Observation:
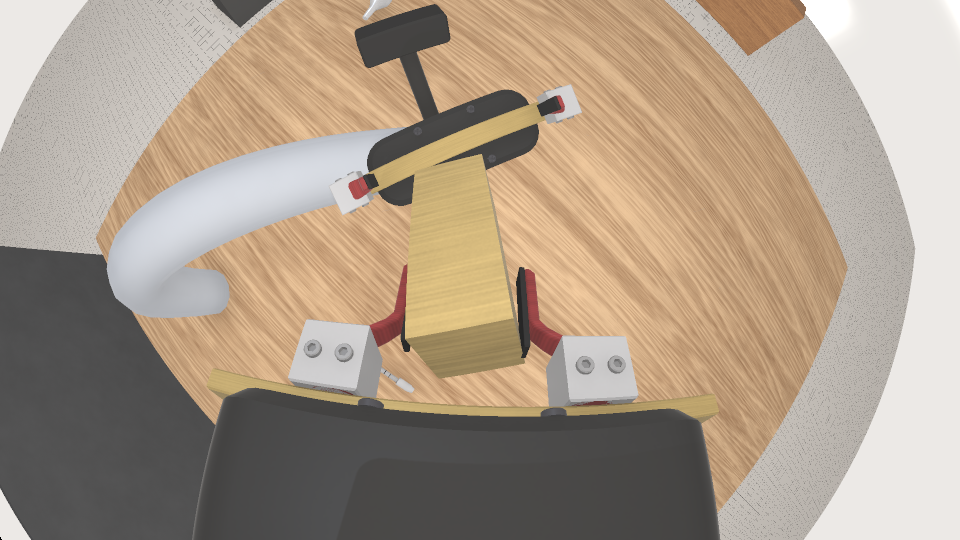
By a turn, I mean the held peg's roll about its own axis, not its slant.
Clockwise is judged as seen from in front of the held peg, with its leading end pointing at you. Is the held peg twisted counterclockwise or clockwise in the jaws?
Clockwise

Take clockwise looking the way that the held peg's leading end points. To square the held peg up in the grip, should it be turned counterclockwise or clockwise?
Clockwise

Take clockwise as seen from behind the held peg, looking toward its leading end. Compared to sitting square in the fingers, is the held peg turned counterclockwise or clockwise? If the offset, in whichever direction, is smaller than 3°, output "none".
Counterclockwise
